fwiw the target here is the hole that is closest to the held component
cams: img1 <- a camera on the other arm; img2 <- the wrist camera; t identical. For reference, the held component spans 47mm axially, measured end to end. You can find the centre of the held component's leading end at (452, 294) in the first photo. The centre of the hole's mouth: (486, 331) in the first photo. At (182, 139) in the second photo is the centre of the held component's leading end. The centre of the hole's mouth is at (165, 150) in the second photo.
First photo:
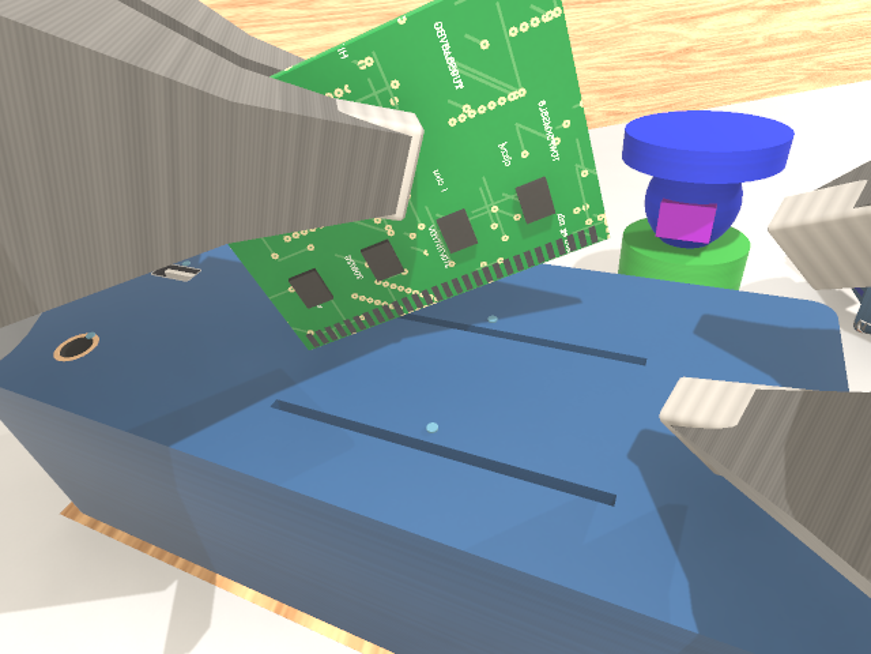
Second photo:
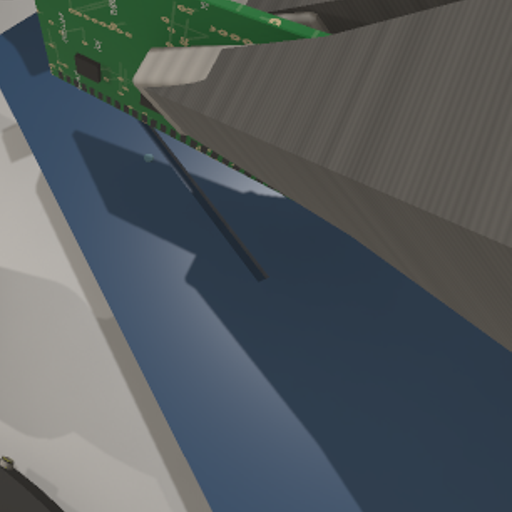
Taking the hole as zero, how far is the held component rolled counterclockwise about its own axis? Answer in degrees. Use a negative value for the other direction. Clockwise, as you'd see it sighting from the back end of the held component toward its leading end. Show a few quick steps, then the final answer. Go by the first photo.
Across its leading end, its midline runs from (314, 346) to (603, 238)
Matched to the hole, that would run from (333, 295) to (610, 293)
So it's rolled about 30° counterclockwise
Final answer: 30

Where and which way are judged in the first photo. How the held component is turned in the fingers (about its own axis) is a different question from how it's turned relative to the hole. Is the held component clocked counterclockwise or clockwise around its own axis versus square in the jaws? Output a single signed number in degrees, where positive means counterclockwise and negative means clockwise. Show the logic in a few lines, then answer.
Across its leading end, its midline runs from (314, 346) to (603, 238)
Square in the fingers, that would run from (313, 356) to (597, 230)
So it's rolled about 6° clockwise
Final answer: -6

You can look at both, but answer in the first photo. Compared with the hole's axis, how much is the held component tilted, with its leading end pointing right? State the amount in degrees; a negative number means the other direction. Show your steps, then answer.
Leading end at (452, 294)
30 mm back along its center line: (387, 155)
If it were straight, that would be at (435, 139)
The difference has a component of 49.4 px left
At about 6.4 px/mm, that's 49.4 / 6.4 = 7.7 mm
Its back end leans asin(7.7 / 30) = 15° that way, so its leading end points right
Final answer: 15

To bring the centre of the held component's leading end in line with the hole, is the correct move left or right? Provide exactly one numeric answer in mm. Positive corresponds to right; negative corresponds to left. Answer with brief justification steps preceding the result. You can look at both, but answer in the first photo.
Leading end at (452, 294), hole at (486, 331)
Gap along the axis ≈ 10.2 mm
Pushed straight in, it lands at (456, 335)
Its miss has a component of 29.6 px left
Scale that way ≈ 4.99 px/mm
Offset = 29.6 / 4.99 = 5.9 mm
Final answer: 5.9

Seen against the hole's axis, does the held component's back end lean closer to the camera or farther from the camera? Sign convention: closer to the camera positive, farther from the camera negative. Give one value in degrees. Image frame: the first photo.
4

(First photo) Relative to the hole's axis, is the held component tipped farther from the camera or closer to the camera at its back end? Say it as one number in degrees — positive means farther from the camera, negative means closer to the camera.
-4
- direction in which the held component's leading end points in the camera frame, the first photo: [0.36, 0.68, 0.64]
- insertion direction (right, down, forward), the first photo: [0.11, 0.77, 0.62]
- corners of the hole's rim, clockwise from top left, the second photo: (97, 67), (104, 63), (267, 274), (256, 279)
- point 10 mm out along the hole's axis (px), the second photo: (154, 128)
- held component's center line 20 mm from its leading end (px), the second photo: (192, 93)
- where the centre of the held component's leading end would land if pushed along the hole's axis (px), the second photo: (191, 161)

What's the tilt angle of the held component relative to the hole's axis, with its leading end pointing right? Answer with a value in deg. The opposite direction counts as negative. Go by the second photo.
-12

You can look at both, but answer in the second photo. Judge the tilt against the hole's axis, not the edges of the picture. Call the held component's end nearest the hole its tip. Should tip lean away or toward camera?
toward

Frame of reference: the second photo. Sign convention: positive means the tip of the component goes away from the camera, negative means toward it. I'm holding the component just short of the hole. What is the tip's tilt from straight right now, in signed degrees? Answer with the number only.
10
